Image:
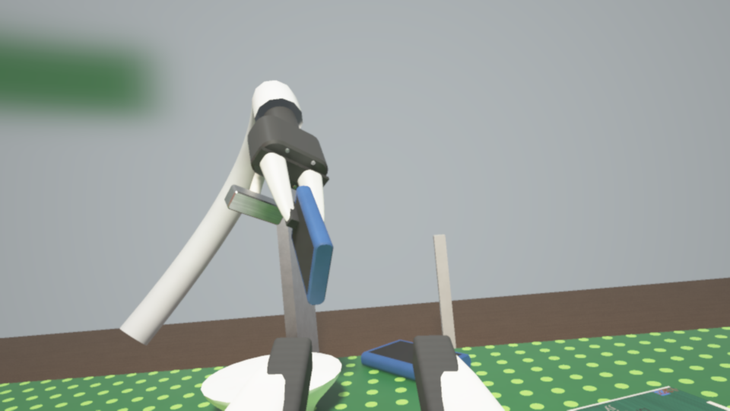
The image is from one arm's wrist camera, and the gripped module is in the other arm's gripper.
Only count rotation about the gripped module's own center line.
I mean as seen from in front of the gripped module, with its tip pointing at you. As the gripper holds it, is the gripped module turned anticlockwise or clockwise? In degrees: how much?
Anticlockwise, 25.3°

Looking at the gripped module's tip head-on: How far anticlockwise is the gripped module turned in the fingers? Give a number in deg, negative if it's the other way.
25.3

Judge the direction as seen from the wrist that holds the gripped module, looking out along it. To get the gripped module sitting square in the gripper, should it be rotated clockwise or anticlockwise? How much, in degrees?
Anticlockwise, 25.3°

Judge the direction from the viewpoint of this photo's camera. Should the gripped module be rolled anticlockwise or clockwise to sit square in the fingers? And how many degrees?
Clockwise, 25.3°
